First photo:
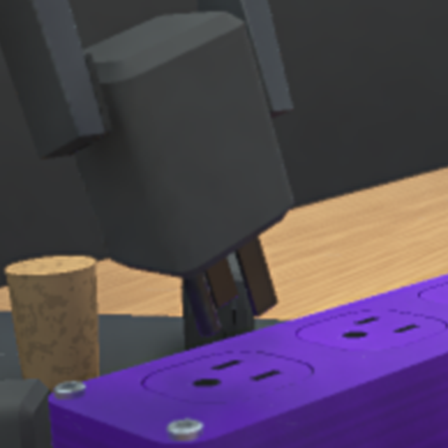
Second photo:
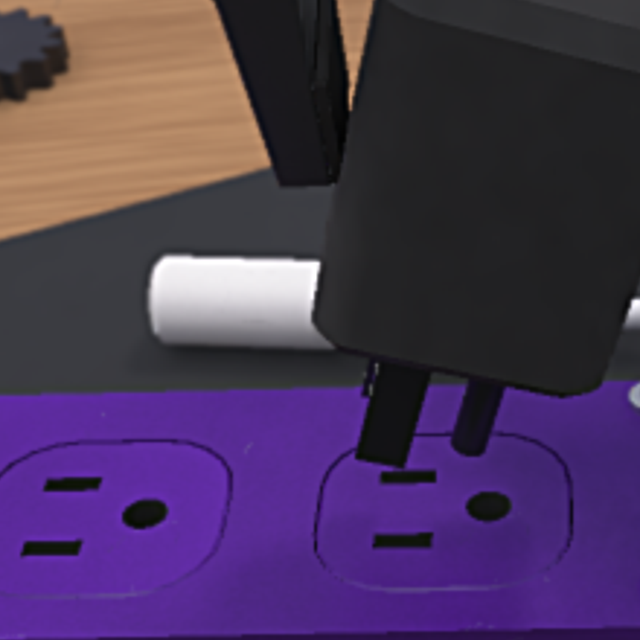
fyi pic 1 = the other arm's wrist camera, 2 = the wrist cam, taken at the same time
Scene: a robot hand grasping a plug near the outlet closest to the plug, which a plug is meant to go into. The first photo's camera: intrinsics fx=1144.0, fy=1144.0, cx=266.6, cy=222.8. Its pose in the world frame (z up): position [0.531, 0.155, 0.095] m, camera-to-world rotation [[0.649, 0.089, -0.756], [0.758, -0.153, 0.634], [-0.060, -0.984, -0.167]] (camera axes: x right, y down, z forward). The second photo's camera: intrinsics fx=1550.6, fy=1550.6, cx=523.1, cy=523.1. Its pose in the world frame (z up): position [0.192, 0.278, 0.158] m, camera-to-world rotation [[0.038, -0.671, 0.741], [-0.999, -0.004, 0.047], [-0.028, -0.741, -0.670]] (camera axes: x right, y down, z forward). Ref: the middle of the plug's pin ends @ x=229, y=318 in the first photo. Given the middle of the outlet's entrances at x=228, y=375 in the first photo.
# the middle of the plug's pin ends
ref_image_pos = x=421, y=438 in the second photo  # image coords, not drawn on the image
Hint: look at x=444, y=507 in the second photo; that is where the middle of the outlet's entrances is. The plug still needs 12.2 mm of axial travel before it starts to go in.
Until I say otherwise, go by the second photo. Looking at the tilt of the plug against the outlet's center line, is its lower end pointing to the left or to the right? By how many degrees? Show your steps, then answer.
Lower end at x=421, y=438
50 mm back along its center line: x=525, y=80
If it were straight, that would be at x=387, y=67
The difference has a component of 136.5 px to the right
At about 9.49 px/mm, that's 136.5 / 9.49 = 14.4 mm
Its upper end leans asin(14.4 / 50) = 17° that way, so its lower end points to the left
=> 17° left
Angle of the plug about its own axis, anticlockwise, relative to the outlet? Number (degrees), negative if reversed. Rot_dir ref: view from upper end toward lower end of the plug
1
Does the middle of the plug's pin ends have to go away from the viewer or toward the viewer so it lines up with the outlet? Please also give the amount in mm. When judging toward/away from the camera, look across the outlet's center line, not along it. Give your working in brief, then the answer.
The second photo: lower end at x=421, y=438, outlet at x=444, y=507
The first photo: lower end at x=229, y=318, outlet at x=228, y=375
Let g be the gap along the axis, d the offset away from the second photo's camera, and s the offset to the right in the second photo
s ≈ -2.1 mm
In the second photo it looks 8.9 mm out along the axis: 0.75 g + 0.66 d = 8.9
In the first photo it looks 12.1 mm out along the axis: 0.96 g - 0.21 d - 0.21 s = 12.1
Solving: g = 12.1 mm, d = -0.3 mm
=> 0.3 mm away
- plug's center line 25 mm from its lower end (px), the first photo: x=196, y=212
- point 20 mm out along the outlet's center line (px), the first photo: x=221, y=284
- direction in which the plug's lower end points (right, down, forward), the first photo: [0.26, 0.90, 0.36]
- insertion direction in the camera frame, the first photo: [0.06, 0.98, 0.17]
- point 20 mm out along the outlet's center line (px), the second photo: x=434, y=385
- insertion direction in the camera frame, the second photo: [0.03, 0.74, 0.67]
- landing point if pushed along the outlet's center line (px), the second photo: x=428, y=510
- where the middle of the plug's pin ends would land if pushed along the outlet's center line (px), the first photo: x=233, y=373
